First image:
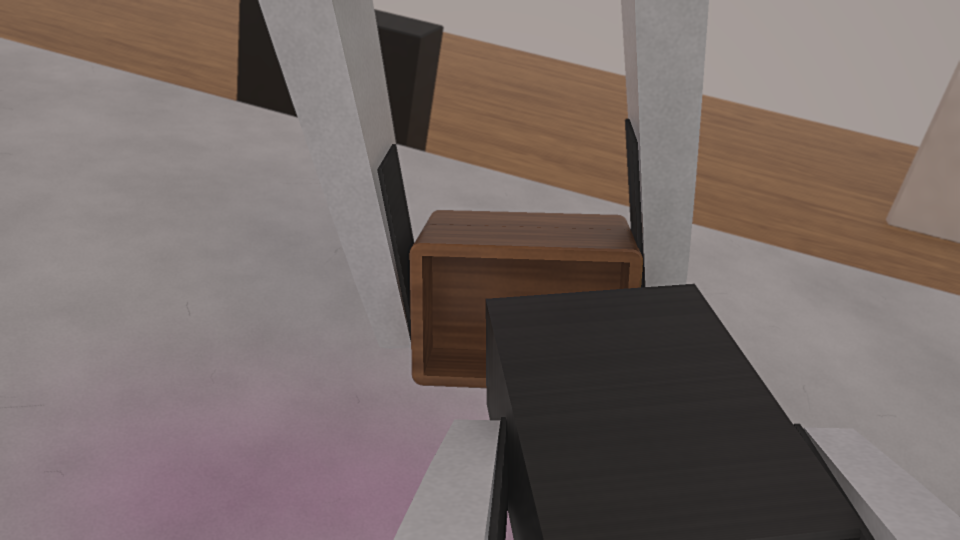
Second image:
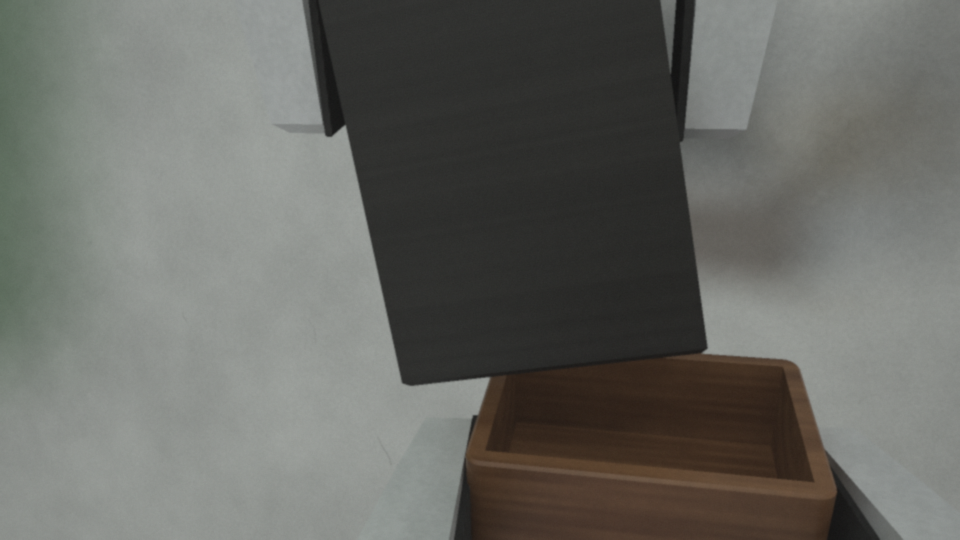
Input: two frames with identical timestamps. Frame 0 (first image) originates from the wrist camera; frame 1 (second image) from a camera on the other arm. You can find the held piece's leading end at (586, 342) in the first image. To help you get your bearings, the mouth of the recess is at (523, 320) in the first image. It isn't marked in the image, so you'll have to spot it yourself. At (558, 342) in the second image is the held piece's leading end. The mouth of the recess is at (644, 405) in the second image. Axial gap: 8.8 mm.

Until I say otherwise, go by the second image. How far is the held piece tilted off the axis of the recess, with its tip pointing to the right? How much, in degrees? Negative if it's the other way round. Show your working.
Tip at (558, 342)
30 mm back along its center line: (519, 119)
If it were straight, that would be at (560, 123)
The difference has a component of 46.1 px to the left
At about 8.16 px/mm, that's 46.1 / 8.16 = 5.6 mm
Its back end leans asin(5.6 / 30) = 11° that way, so its tip points to the right
=> +11
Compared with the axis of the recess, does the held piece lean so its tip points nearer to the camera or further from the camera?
nearer
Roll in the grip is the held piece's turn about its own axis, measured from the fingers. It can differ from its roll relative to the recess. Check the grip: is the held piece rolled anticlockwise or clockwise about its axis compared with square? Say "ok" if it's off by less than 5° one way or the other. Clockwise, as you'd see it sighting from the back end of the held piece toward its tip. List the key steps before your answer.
Across its tip, its midline runs from (431, 357) to (694, 325)
Square in the fingers, that would run from (430, 358) to (694, 325)
So it's rolled about 1° clockwise
=> ok
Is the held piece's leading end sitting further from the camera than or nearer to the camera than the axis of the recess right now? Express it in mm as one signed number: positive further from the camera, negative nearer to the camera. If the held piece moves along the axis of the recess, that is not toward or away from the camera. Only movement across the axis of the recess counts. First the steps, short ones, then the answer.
The second image: tip at (558, 342), recess at (644, 405)
The first image: tip at (586, 342), recess at (523, 320)
Let g be the gap along the axis, d the offset away from the second image's camera, and s the offset to the right in the second image
s ≈ -11.8 mm
In the second image it looks 7.2 mm out along the axis: 0.82 g + 0.58 d + 0.04 s = 7.2
In the first image it looks 3.1 mm out along the axis: 0.36 g + 0.93 d + 0.06 s = 3.1
Solving: g = 8.9 mm, d = 0.7 mm
=> +0.7
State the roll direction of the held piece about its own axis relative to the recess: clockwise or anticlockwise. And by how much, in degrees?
anticlockwise, 1°
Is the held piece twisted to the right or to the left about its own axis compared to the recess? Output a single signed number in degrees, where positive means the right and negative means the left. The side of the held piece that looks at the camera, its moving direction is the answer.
+1
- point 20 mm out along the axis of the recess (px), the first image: (520, 362)
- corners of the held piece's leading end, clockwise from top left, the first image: (489, 299), (688, 285), (674, 381), (489, 397)
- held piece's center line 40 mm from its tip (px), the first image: (654, 506)
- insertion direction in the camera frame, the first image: [0.08, -0.30, 0.95]
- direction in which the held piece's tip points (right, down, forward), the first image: [-0.12, -0.49, 0.86]
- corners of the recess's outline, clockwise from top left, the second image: (514, 347), (783, 366), (814, 482), (484, 450)
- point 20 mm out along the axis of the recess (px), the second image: (653, 274)
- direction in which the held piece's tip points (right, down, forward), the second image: [0.19, 0.96, 0.20]
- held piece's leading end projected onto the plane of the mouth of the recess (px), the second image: (557, 396)
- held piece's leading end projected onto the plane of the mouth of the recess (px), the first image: (584, 325)
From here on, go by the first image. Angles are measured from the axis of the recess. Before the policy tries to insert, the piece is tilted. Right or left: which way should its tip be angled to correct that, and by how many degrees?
Right, 10 degrees
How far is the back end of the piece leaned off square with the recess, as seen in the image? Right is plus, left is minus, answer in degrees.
10°
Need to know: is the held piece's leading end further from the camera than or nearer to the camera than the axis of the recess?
further
